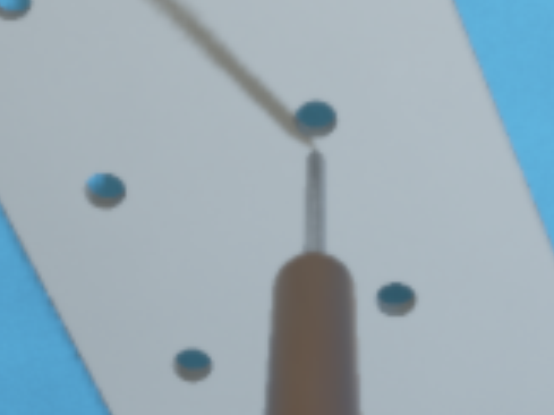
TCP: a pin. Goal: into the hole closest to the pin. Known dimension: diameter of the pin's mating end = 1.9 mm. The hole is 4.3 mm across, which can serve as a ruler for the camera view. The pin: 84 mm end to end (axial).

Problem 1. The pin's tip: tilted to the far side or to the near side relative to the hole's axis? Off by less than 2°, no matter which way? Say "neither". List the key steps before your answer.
Tip at (315, 150)
30 mm back along its center line: (314, 284)
If it were straight, that would be at (311, 350)
The difference has a component of 61.2 px to the near side
At about 10.22 px/mm, that's 61.2 / 10.22 = 6.0 mm
Its back end leans asin(6.0 / 30) = 12° that way, so its tip points to the far side
Answer: far side

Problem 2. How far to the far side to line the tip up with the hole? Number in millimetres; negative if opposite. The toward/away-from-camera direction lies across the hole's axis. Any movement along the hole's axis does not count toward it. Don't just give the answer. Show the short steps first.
Tip at (315, 150), hole at (315, 119)
Gap along the axis ≈ 0.2 mm
Pushed straight in, it lands at (315, 149)
Its miss has a component of 29.5 px to the far side
Scale that way ≈ 8.74 px/mm
Offset = 29.5 / 8.74 = 3.4 mm
Answer: -3.4

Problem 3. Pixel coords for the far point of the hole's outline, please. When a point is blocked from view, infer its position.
(315, 138)

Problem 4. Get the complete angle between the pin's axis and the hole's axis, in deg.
12

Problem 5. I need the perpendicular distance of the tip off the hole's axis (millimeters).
3.4
